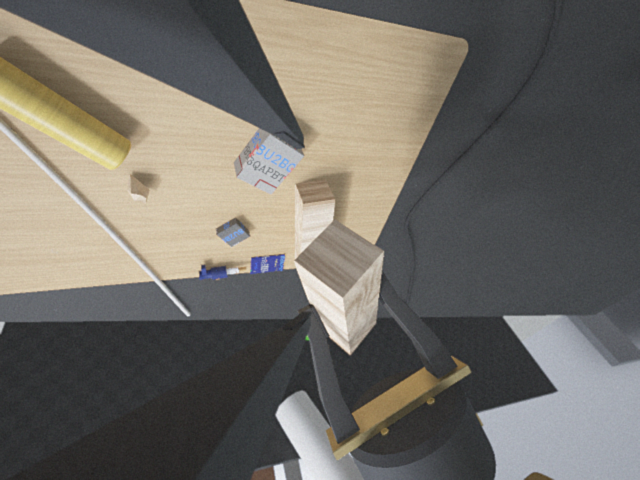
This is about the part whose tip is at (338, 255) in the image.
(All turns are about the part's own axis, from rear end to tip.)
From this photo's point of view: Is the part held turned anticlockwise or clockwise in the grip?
Anticlockwise
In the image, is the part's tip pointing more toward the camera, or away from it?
Toward
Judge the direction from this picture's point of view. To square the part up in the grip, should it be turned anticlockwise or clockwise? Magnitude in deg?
Clockwise, 20°
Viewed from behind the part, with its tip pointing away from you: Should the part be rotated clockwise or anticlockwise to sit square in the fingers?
Anticlockwise
